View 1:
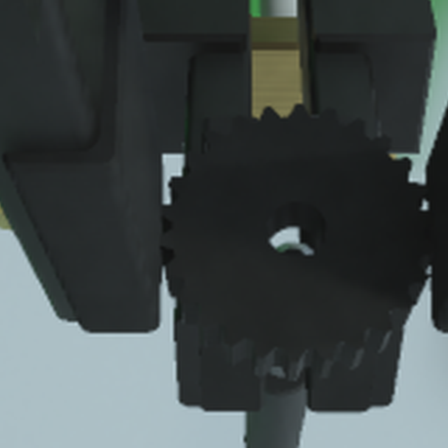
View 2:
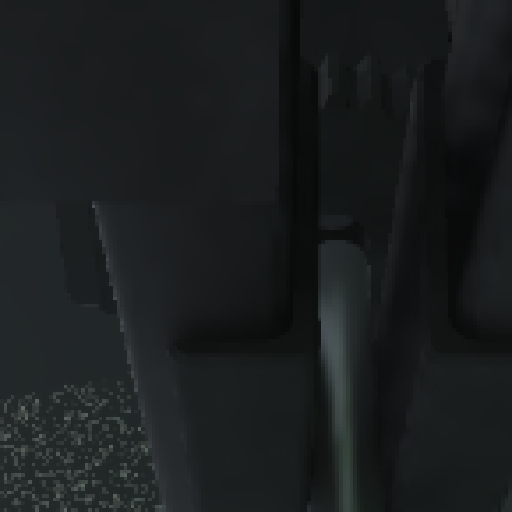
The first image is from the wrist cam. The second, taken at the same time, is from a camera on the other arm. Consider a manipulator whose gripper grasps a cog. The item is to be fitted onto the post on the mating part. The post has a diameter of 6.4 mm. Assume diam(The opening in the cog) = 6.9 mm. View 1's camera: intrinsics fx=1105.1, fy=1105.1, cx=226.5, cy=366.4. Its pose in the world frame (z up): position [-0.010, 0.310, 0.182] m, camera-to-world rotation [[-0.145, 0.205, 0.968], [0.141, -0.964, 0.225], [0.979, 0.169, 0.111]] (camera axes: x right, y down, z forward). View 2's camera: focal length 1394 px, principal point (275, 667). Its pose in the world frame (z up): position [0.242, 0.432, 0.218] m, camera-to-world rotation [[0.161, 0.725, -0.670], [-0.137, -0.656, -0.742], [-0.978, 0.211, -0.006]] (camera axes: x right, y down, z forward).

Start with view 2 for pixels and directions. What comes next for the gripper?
It's lined up and straight, so guide it straight on.
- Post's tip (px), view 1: (293, 261)
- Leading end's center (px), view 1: (294, 254)
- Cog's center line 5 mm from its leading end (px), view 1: (295, 238)
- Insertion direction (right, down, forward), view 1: [0.02, 0.27, 0.96]
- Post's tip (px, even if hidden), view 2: (335, 259)
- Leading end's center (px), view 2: (334, 244)
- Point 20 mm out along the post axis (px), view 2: (330, 152)
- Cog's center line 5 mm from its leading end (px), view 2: (333, 216)
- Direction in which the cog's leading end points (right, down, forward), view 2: [0.00, 0.78, -0.63]
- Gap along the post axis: 2.7 mm
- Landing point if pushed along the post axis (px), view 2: (335, 260)
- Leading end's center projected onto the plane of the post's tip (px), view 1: (293, 262)

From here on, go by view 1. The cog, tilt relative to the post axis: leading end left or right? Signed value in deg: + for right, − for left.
0
